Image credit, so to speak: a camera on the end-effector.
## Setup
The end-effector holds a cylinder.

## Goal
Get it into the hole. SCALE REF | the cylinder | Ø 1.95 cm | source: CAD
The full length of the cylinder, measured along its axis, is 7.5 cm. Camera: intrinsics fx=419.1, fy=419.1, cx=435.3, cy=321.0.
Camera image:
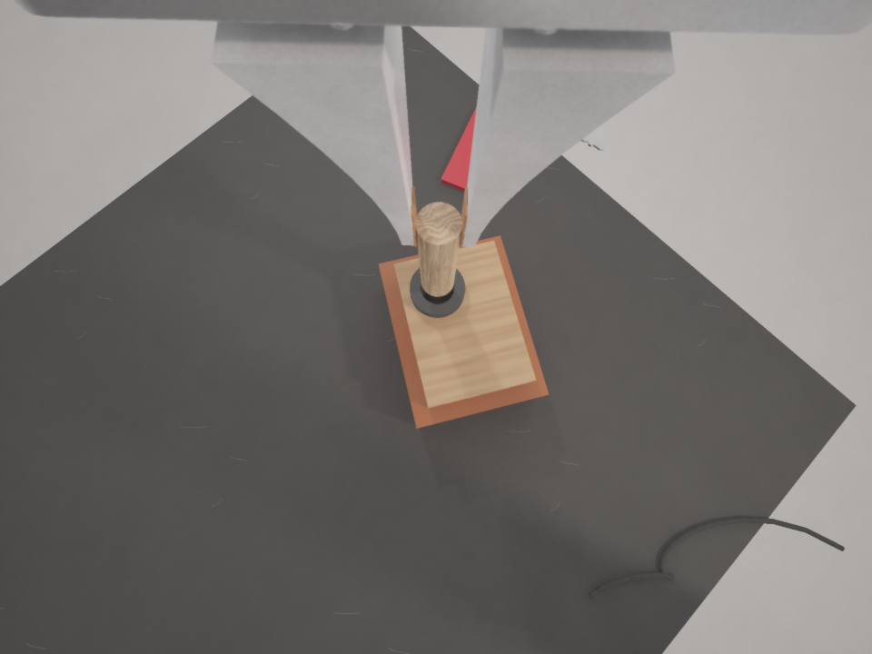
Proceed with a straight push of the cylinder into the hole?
Yes. It's lined up and straight, so slide it straight in.
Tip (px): (437, 280)
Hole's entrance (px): (437, 287)
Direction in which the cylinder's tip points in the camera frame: [0.00, 0.22, 0.97]
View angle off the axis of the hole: 18°
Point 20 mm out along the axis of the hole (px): (437, 277)
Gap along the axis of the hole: 12.4 mm
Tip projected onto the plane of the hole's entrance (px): (437, 287)
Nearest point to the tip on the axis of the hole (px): (437, 281)
